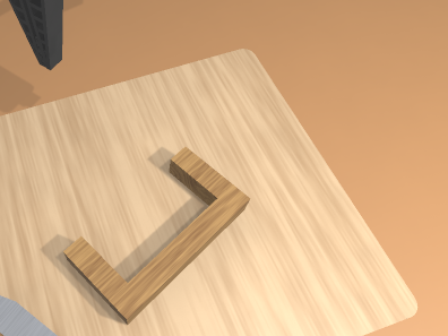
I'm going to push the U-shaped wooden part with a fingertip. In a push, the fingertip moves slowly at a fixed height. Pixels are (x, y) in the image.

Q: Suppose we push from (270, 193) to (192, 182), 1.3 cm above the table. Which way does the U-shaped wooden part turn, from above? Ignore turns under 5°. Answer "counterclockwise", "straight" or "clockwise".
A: counterclockwise
